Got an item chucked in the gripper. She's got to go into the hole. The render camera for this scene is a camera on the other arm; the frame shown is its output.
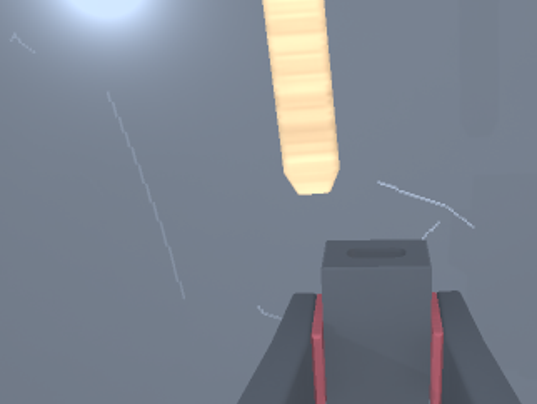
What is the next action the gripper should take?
Swing the item's rear end 3 degrees right, pivoting on its leading end. Shift the item 11 mm right and 2 mm toward the camera. Then slide it straight in.

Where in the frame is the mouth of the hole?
[376, 252]

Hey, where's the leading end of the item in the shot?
[314, 192]

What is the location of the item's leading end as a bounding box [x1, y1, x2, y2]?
[297, 189, 330, 194]

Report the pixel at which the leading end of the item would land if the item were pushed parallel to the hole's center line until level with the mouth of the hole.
[316, 250]
